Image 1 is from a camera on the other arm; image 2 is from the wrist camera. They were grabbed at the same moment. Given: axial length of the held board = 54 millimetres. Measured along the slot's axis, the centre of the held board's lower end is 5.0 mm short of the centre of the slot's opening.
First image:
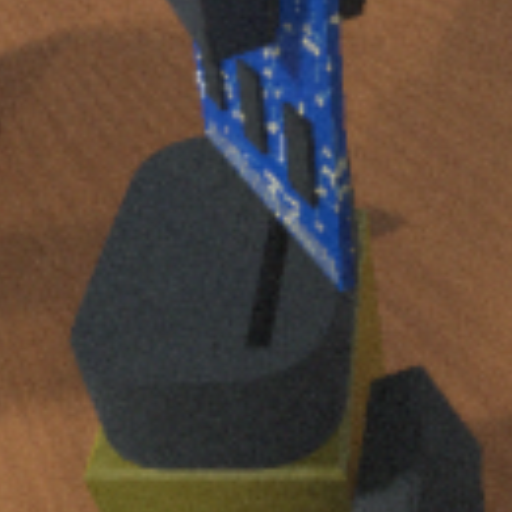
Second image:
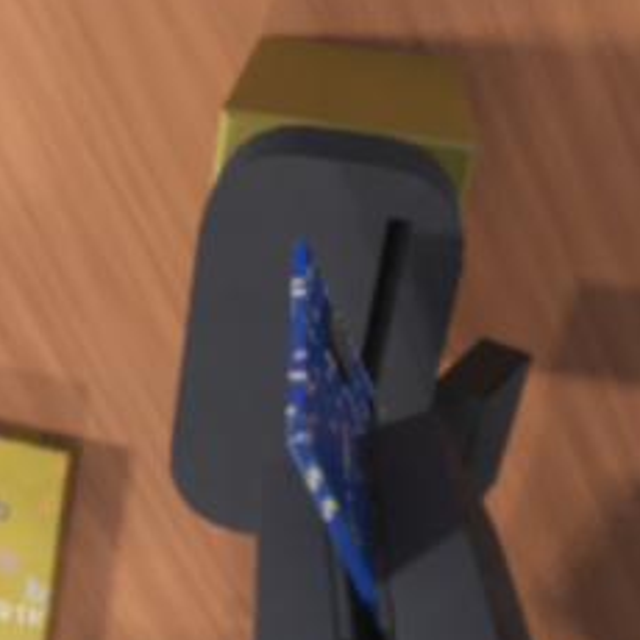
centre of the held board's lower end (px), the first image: (271, 202)
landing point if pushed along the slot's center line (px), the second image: (366, 370)
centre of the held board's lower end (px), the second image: (365, 385)
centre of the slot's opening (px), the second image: (368, 378)
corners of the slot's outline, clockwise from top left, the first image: (285, 149), (305, 147), (269, 348), (244, 349)
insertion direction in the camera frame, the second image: [0.21, -0.42, 0.88]
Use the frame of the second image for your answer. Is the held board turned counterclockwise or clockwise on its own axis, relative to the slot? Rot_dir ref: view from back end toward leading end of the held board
counterclockwise
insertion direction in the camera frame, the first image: [0.10, 0.77, 0.62]
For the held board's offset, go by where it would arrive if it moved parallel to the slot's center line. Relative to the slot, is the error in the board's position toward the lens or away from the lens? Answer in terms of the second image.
Toward the lens
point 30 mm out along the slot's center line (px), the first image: (244, 42)
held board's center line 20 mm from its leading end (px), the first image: (257, 73)
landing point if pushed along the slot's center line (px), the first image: (276, 231)
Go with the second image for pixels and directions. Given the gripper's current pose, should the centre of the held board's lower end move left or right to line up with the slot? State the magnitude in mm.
right, 0.3 mm
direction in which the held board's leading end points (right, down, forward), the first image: [0.04, 0.78, 0.63]
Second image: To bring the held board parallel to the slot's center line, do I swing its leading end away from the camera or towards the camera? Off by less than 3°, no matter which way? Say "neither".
neither
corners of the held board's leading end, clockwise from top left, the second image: (294, 245), (306, 240), (430, 514), (419, 518)
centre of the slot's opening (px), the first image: (278, 235)
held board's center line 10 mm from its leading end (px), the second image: (368, 419)
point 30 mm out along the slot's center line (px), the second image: (363, 484)
